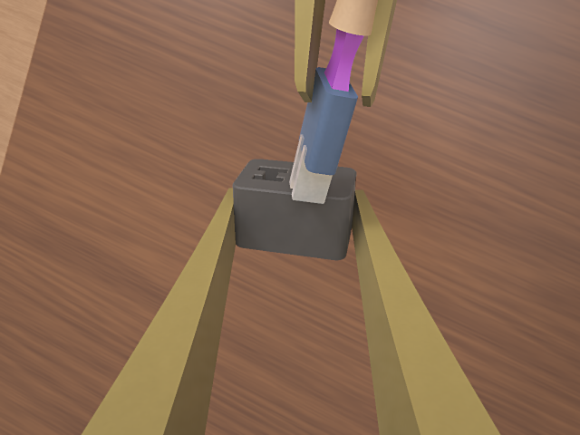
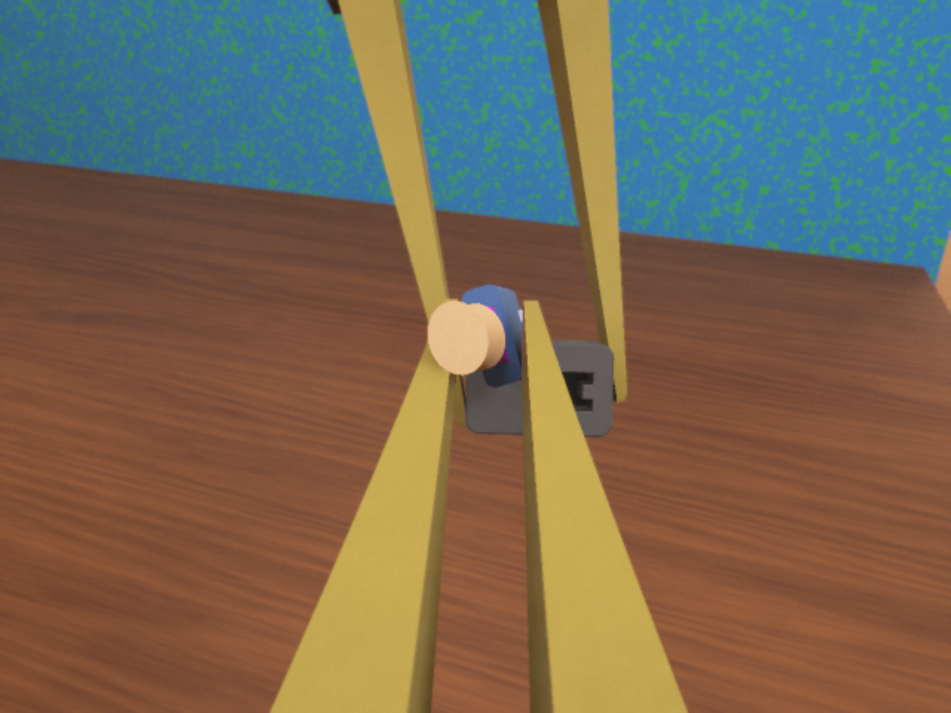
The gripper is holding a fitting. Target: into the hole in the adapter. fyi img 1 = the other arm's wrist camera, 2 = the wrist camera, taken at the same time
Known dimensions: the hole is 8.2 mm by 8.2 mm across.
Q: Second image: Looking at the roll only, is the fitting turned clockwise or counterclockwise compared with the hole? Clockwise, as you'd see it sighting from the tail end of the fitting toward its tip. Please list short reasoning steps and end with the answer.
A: Across its tip, its midline runs from (513, 316) to (524, 352)
Matched to the hole, that would run from (519, 316) to (518, 353)
So it's rolled about 18° counterclockwise
Final answer: counterclockwise

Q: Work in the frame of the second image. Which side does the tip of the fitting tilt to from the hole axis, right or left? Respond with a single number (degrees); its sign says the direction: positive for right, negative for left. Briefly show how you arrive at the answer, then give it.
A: Tip at (518, 334)
50 mm back along its center line: (462, 337)
If it were straight, that would be at (530, 347)
The difference has a component of 68.6 px left
At about 6.85 px/mm, that's 68.6 / 6.85 = 10.0 mm
Its tail end leans asin(10.0 / 50) = 12° that way, so its tip points right
Final answer: 12

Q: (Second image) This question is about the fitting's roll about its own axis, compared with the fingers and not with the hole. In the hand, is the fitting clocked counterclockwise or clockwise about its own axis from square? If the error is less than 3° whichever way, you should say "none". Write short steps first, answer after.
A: Across its tip, its midline runs from (513, 316) to (524, 352)
Square in the fingers, that would run from (519, 316) to (518, 353)
So it's rolled about 18° counterclockwise
Final answer: counterclockwise

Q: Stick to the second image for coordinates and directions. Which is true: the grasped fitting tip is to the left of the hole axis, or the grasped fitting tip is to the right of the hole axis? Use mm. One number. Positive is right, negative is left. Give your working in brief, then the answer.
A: Tip at (518, 334), hole at (573, 391)
Gap along the axis ≈ 1.1 mm
Pushed straight in, it lands at (518, 334)
Its miss has a component of 55.2 px left
Scale that way ≈ 4.78 px/mm
Offset = 55.2 / 4.78 = 11.5 mm
Final answer: -11.5

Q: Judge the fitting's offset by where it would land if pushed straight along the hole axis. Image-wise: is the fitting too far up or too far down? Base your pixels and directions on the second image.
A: Too far up

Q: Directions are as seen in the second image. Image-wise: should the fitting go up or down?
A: Down

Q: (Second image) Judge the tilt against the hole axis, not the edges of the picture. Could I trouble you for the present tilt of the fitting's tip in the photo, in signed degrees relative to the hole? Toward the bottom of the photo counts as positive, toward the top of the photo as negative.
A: +2°

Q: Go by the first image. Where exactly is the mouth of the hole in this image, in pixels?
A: (270, 173)

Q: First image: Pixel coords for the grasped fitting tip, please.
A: (306, 193)

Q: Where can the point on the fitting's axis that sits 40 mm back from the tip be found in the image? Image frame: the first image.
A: (350, 25)

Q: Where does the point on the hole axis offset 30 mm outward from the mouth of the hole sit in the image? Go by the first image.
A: (270, 59)

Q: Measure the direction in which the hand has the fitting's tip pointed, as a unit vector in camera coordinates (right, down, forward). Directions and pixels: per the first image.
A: [-0.20, 0.82, 0.54]

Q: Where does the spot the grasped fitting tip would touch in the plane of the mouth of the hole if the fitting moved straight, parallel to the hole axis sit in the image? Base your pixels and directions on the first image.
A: (305, 197)
